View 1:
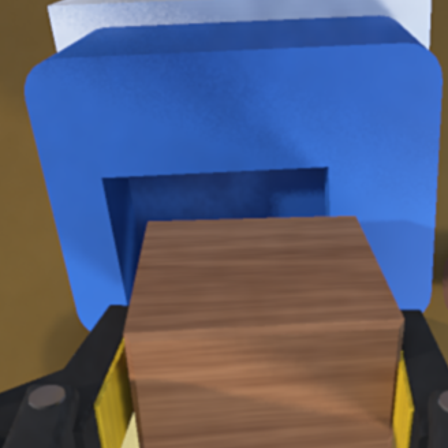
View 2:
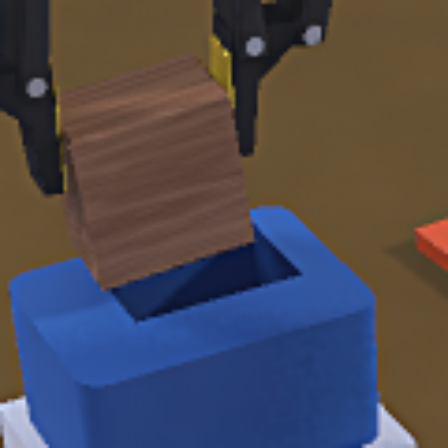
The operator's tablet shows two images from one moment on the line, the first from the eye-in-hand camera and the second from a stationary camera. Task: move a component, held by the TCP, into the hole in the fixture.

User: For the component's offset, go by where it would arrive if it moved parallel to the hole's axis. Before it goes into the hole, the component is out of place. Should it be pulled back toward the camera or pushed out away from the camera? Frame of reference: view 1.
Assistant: Pulled back

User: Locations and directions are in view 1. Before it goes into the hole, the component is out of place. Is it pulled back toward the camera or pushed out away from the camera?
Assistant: Pushed out

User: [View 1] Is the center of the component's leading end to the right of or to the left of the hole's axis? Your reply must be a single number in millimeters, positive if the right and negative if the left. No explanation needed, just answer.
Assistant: 7.4

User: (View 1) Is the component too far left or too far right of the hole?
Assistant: right

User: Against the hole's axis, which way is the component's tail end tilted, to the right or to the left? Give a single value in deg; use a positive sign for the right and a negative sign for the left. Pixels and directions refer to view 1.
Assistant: 5

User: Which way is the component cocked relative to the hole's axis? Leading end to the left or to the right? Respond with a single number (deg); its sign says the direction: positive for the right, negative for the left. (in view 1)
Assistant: -5

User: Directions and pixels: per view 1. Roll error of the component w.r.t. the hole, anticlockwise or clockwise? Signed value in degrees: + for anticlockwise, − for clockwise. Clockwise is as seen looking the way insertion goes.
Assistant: -3

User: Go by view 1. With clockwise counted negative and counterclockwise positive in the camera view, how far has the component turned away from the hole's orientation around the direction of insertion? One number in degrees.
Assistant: -3°
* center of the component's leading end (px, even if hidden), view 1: (255, 277)
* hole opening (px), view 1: (223, 244)
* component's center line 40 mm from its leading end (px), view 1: (268, 395)
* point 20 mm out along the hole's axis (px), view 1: (215, 289)
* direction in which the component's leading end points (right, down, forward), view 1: [-0.14, -0.48, 0.87]
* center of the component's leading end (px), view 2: (162, 244)
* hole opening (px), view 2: (195, 270)
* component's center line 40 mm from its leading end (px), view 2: (133, 103)
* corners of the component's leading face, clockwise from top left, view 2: (76, 246), (216, 200), (250, 243), (105, 291)
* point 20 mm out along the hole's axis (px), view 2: (188, 200)
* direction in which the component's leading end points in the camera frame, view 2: [0.16, 0.76, 0.64]
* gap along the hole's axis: 7.2 mm
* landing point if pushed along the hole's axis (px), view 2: (165, 269)
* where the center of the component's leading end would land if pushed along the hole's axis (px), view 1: (256, 261)

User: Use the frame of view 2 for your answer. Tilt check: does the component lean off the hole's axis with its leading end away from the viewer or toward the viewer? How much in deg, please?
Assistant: away, 1 degree

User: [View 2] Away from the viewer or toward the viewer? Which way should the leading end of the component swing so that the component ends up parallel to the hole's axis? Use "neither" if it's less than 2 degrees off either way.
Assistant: neither
